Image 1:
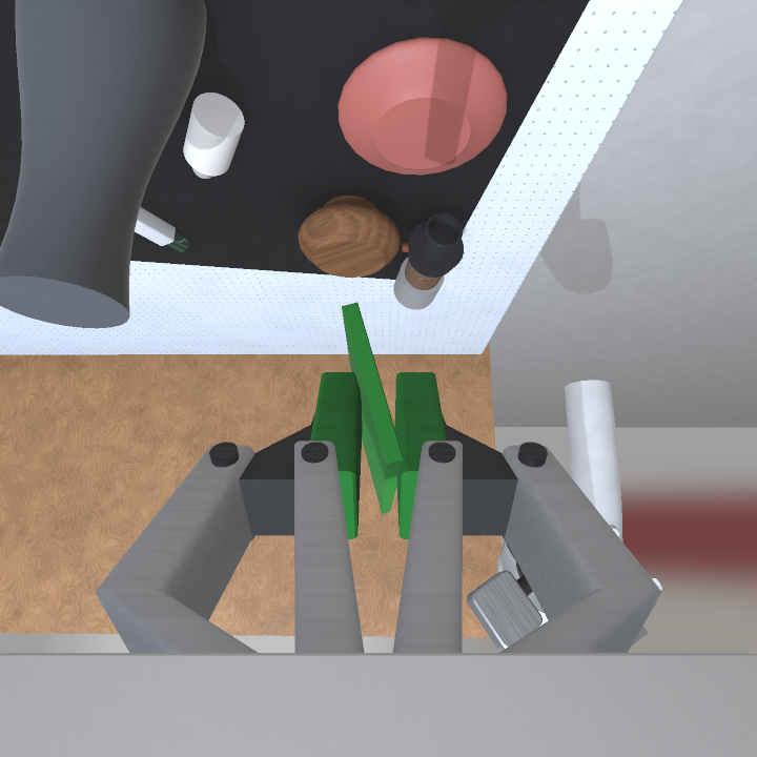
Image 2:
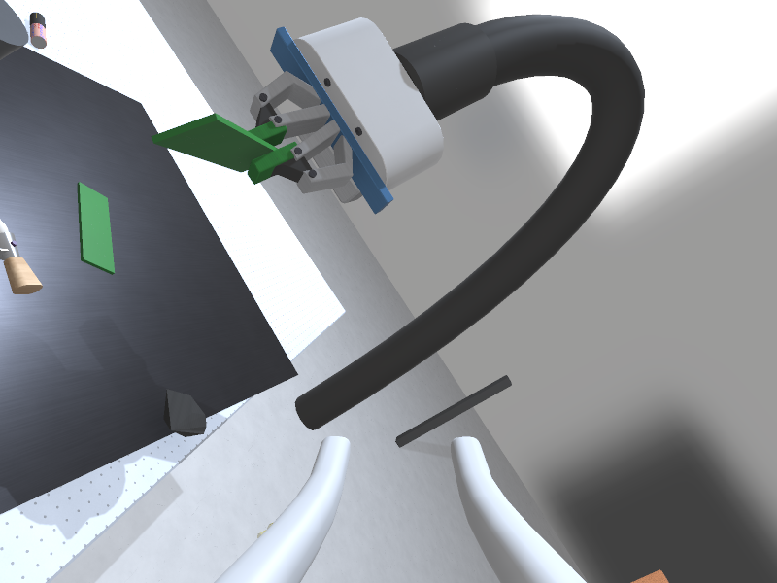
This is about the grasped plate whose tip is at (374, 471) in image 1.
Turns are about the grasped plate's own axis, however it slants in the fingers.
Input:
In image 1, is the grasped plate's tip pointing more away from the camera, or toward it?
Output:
Away
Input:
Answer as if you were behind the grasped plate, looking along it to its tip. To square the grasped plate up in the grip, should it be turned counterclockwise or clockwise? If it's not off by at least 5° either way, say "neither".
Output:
Clockwise
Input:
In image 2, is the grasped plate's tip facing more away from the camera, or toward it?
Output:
Toward
